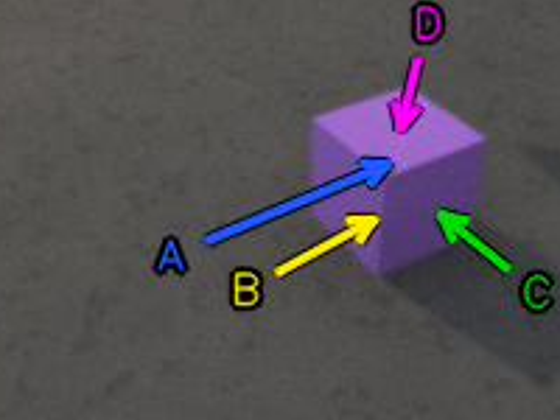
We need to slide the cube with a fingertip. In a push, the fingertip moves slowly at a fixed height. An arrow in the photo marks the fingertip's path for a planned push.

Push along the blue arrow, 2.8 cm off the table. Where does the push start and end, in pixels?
From (208, 240) to (387, 164)

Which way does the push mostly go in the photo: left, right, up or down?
right

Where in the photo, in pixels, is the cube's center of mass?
(393, 178)

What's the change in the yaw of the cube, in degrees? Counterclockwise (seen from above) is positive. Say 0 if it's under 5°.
17
